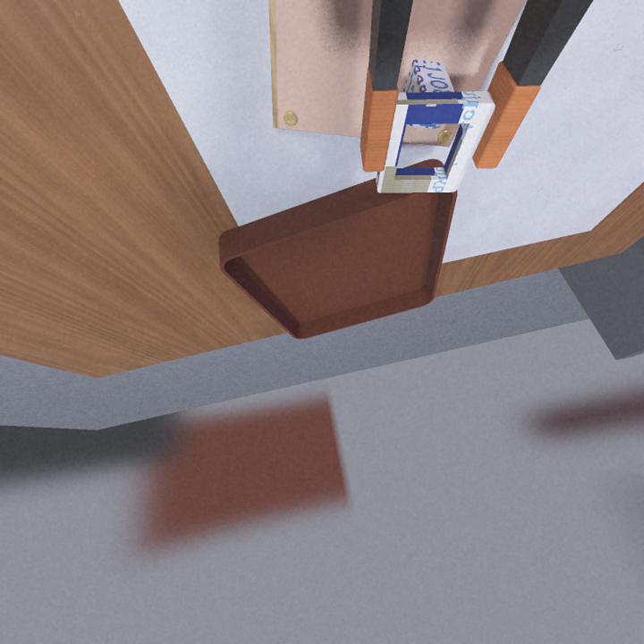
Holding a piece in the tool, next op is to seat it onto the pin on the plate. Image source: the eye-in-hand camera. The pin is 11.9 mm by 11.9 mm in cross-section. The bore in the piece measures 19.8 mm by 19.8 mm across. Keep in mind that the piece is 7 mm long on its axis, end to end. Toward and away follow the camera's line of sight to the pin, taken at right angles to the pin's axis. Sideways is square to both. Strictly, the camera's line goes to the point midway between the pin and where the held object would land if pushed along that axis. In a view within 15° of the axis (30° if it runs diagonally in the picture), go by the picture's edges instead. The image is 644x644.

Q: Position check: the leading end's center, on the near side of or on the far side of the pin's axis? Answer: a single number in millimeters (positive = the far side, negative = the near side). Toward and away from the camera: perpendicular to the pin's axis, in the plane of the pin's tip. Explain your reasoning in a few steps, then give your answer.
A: Leading end at (425, 142), pin at (431, 110)
Gap along the axis ≈ 11.2 mm
Pushed straight on, it lands at (420, 123)
Its miss has a component of 5.5 px to the far side
Scale that way ≈ 2.55 px/mm
Offset = 5.5 / 2.55 = 2.2 mm
Answer: 2.2
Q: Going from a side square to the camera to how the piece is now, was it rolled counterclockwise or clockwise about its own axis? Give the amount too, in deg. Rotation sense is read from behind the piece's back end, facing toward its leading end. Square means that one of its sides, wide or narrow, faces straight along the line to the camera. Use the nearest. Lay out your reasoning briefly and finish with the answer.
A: Across its leading end, its midline runs from (381, 142) to (469, 141)
Square to the camera, that would run from (383, 162) to (473, 118)
So it's rolled about 29° clockwise
Answer: 29° clockwise
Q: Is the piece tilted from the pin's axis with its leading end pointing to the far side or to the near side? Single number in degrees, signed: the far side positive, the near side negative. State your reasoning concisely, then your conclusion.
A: If it were straight, the piece would be seen about 37° from end-on
It's seen about 35° from end-on
Its back end leans 37 - 35 = 2° to the near side, so its leading end points to the far side
Answer: 2
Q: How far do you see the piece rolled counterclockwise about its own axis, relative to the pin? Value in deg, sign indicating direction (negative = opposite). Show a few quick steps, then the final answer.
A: Across its leading end, its midline runs from (381, 142) to (469, 141)
Matched to the pin, that would run from (383, 136) to (466, 147)
So it's rolled about 8° counterclockwise
Answer: 8
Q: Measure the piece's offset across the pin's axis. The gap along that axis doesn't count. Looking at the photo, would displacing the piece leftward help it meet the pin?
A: No
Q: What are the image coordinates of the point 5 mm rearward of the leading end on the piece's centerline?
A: (427, 150)
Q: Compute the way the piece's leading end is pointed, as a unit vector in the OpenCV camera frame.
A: [0.01, -0.89, 0.45]
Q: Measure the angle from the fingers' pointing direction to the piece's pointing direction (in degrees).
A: 90
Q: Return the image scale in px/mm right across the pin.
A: 3.3
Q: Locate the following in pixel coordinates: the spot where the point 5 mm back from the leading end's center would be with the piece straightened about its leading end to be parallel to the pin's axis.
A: (427, 151)
